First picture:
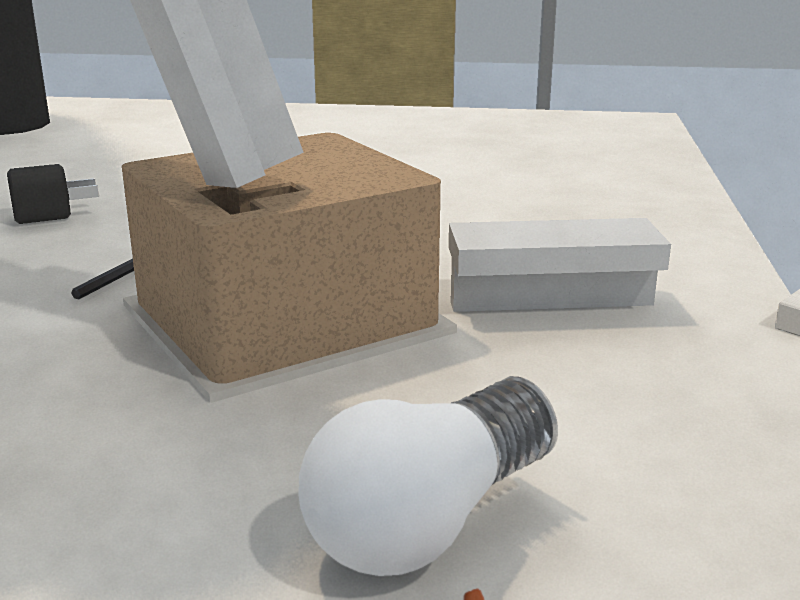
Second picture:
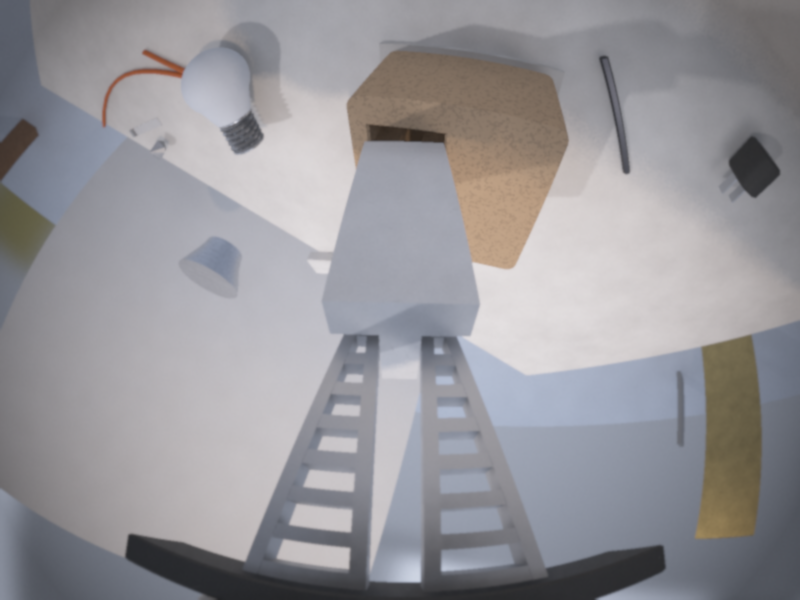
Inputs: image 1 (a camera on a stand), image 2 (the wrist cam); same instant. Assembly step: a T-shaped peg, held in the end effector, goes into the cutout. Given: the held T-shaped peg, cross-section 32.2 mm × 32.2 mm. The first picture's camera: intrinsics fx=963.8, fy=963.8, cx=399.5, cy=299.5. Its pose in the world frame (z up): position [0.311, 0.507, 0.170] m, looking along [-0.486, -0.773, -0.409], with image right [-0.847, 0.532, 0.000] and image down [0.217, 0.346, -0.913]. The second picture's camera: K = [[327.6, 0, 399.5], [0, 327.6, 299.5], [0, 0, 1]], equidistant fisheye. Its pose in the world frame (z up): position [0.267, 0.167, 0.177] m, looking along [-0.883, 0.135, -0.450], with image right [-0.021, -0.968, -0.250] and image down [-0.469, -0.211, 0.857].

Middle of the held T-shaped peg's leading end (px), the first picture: (260, 169)
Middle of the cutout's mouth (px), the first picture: (256, 193)
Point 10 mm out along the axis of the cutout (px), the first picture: (254, 166)
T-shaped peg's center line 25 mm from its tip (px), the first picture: (234, 102)
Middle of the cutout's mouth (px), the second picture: (406, 159)
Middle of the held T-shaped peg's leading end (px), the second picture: (403, 175)
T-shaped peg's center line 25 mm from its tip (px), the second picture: (402, 206)
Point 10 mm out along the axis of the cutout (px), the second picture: (400, 173)
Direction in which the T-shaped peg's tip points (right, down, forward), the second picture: [0.02, -0.75, 0.66]
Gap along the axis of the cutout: 8 mm
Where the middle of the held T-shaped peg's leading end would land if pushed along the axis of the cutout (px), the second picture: (408, 164)
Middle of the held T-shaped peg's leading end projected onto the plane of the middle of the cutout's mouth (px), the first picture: (261, 191)
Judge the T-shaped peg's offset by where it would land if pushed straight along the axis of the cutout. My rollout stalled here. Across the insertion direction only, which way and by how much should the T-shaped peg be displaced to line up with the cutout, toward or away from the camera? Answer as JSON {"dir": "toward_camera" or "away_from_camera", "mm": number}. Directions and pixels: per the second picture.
{"dir": "toward_camera", "mm": 2}
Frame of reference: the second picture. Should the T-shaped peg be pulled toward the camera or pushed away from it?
pulled
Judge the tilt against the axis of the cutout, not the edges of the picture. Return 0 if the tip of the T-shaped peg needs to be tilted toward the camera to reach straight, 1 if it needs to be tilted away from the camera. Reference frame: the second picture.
0
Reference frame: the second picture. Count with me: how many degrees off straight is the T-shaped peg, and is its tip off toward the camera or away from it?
17 degrees, away from the camera.
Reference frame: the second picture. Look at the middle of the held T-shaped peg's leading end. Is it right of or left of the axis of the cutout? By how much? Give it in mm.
2 mm right
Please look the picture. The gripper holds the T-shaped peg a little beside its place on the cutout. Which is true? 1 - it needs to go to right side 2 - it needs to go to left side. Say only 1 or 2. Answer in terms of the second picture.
2
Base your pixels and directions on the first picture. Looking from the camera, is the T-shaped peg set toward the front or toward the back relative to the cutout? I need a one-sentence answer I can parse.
It is set toward the back.
